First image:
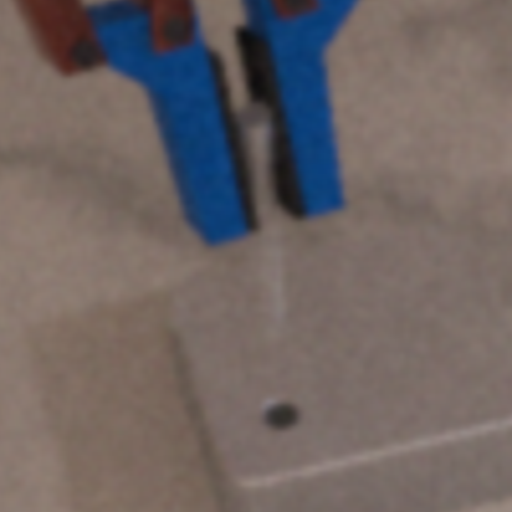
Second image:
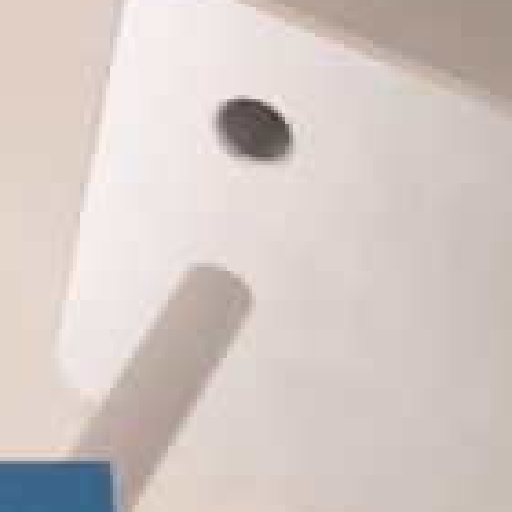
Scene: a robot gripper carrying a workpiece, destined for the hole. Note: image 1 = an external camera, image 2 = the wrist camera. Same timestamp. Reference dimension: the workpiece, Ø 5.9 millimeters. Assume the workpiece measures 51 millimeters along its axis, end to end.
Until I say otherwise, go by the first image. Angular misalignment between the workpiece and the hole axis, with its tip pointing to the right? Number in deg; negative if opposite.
-1
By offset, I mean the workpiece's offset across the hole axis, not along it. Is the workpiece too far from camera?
Yes
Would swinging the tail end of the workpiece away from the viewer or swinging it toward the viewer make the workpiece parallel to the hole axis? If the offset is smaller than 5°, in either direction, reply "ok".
ok
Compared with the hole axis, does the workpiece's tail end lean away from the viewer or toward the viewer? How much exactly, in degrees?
0°
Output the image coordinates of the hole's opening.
(281, 413)
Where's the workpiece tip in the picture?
(267, 325)
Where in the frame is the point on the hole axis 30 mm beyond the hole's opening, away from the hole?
(271, 297)
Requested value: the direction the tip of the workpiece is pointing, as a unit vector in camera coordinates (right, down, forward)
[-0.04, 0.68, 0.73]
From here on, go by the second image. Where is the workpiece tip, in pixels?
(218, 293)
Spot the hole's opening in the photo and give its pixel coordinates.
(253, 133)
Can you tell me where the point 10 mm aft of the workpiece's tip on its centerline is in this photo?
(162, 382)
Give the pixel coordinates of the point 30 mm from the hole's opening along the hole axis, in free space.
(92, 373)
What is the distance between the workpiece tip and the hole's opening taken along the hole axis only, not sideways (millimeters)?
18.0
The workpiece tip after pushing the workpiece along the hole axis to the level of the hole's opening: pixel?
(306, 154)
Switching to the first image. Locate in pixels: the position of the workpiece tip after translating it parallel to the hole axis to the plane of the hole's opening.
(273, 394)
